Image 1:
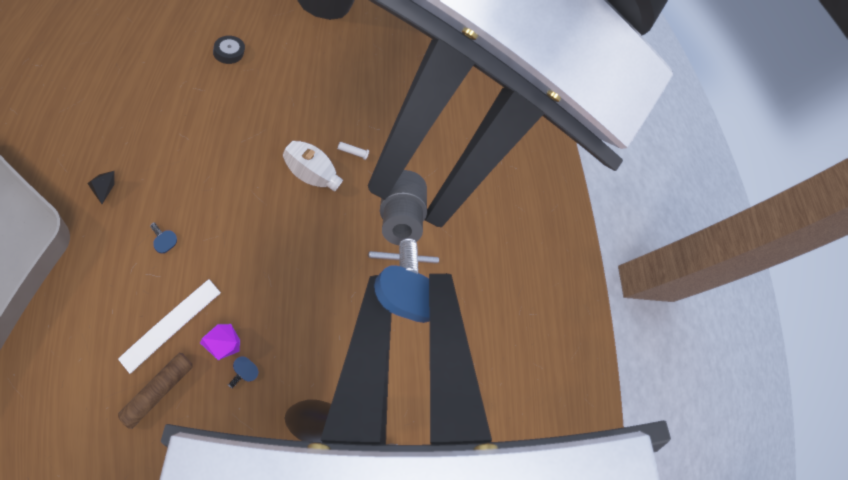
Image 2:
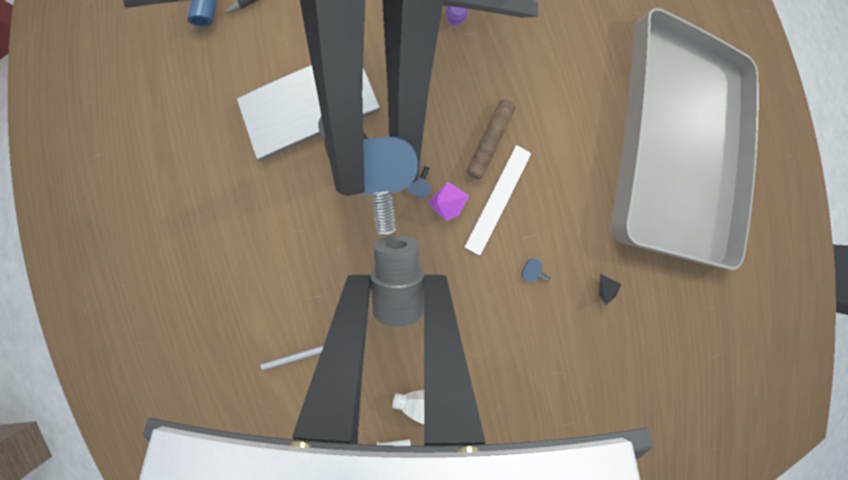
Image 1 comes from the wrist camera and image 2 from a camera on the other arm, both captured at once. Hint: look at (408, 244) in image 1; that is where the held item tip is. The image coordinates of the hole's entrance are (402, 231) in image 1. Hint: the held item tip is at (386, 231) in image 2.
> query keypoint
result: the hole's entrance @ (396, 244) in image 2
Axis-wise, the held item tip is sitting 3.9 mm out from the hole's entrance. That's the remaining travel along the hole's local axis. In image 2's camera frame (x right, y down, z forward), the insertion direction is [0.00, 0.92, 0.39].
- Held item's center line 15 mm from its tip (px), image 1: (409, 281)
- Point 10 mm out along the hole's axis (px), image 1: (401, 252)
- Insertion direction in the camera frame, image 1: [0.00, -0.69, 0.73]
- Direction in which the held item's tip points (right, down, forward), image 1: [-0.04, -0.74, 0.67]
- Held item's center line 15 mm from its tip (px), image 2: (380, 182)
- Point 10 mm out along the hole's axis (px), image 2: (395, 212)
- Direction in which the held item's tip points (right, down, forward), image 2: [0.08, 0.93, 0.35]
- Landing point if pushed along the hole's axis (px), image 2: (386, 243)
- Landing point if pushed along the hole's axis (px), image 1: (408, 236)

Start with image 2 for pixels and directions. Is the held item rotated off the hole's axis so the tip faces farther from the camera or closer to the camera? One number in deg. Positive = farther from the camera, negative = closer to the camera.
-3

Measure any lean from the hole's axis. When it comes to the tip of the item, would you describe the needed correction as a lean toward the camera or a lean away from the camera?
Away

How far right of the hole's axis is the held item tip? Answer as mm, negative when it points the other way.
-2.9

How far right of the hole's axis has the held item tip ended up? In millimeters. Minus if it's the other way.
-2.9

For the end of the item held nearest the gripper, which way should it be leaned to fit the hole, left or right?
right

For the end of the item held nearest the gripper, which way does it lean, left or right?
left
